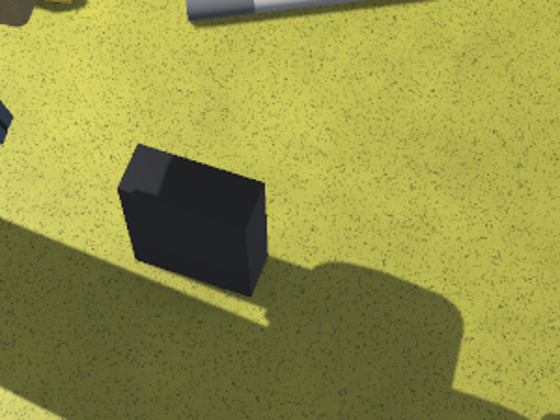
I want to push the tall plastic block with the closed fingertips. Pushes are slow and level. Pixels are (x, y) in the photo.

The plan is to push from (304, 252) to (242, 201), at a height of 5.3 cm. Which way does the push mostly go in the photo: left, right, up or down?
left

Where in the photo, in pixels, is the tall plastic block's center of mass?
(196, 223)

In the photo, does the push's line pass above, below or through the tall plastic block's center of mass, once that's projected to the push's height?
Above it

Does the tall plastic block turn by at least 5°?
Yes.
